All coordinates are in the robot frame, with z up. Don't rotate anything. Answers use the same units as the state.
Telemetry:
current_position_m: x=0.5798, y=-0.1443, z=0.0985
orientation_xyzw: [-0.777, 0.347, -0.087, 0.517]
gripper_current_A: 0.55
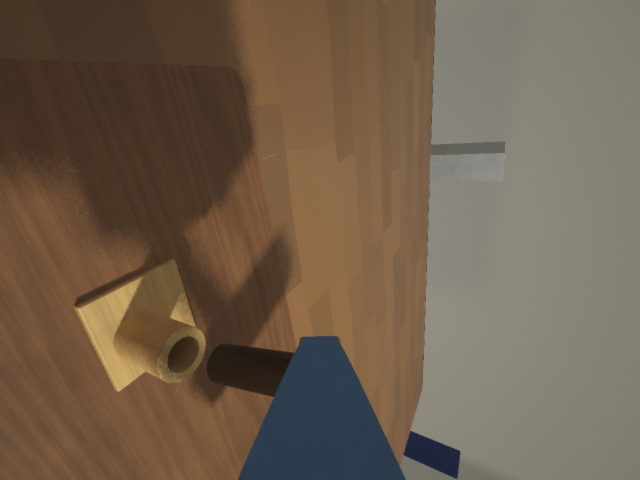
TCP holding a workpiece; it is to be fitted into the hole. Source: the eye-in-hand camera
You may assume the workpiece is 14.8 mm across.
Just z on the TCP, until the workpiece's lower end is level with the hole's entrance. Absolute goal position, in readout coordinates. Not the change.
x=0.5798, y=-0.1443, z=0.0786

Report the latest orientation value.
[-0.777, 0.347, -0.087, 0.517]

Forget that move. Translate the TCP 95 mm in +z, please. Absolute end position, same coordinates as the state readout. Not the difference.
x=0.5798, y=-0.1443, z=0.1935
